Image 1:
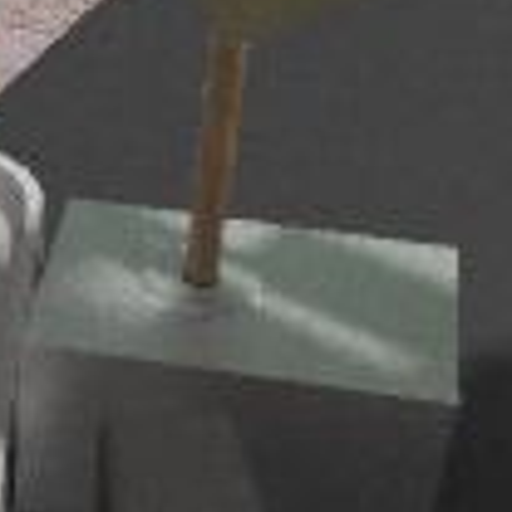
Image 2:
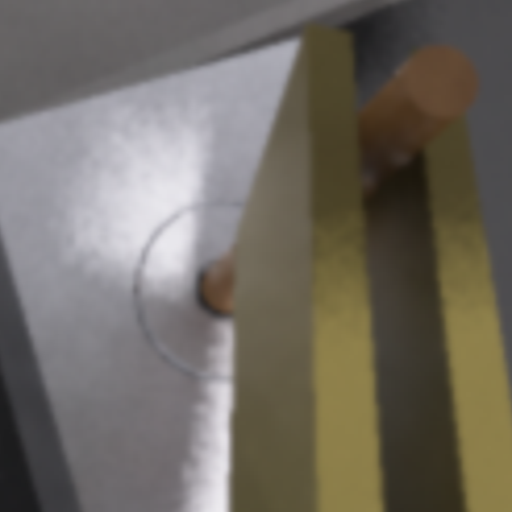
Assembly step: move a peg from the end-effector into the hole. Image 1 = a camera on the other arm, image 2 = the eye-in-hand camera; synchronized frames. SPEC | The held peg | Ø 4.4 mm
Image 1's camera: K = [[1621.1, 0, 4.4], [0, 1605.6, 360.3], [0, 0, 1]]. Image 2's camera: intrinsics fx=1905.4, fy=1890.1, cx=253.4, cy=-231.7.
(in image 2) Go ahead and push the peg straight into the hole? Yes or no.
Yes. It's lined up and straight, so slide it straight in.

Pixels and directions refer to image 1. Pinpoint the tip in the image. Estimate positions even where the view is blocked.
(202, 272)

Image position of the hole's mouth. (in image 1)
(202, 274)

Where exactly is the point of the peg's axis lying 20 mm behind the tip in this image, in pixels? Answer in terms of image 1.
(217, 140)

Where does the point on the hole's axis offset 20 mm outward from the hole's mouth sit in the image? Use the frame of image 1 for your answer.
(217, 142)

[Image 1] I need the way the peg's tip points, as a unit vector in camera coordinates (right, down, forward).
[-0.02, 0.78, 0.62]

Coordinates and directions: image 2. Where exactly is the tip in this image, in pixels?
(226, 286)

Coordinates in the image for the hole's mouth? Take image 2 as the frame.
(224, 288)

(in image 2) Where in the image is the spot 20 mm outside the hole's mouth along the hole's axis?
(269, 244)

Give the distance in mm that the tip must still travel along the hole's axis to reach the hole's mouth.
0.2 mm

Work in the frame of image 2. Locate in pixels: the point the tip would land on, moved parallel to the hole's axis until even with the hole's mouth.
(225, 287)

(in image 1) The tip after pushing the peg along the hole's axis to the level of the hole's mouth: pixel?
(201, 273)
